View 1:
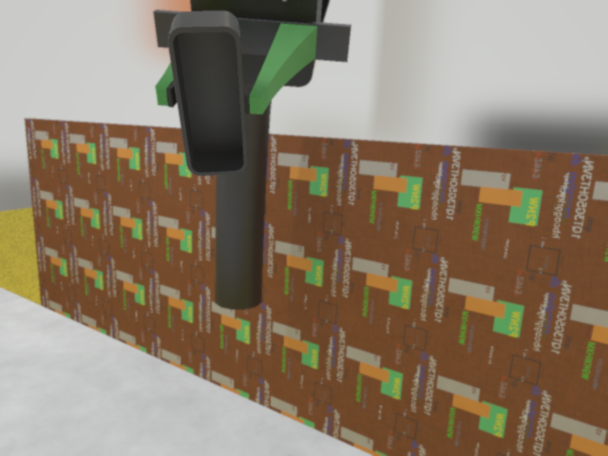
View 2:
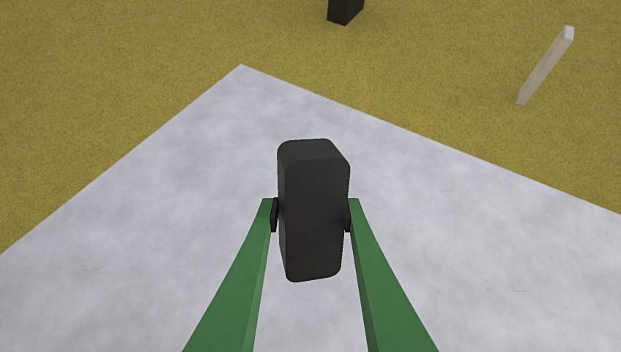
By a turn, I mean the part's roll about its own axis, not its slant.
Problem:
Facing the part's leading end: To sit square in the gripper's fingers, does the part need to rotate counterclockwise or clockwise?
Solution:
Clockwise
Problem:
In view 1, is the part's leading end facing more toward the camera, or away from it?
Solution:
Toward
